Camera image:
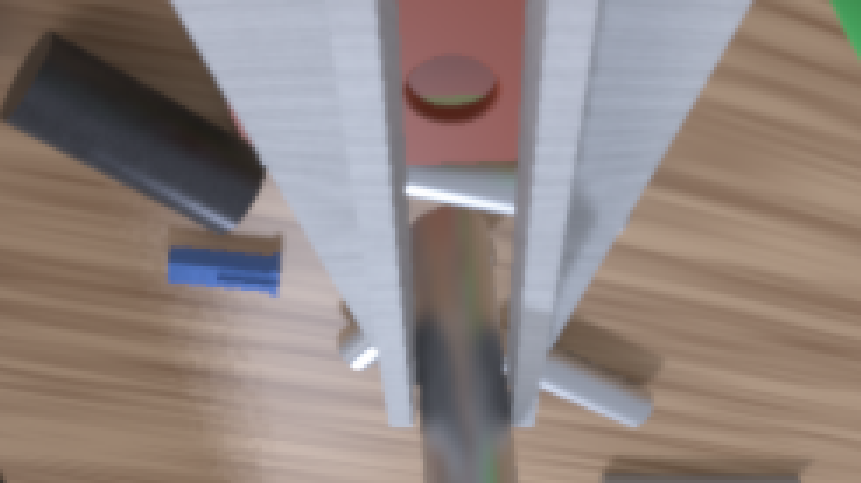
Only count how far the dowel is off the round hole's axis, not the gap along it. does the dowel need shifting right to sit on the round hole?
yes
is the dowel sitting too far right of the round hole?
no
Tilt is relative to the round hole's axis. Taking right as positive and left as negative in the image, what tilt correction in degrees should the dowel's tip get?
4°
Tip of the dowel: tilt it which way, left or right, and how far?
4° to the right
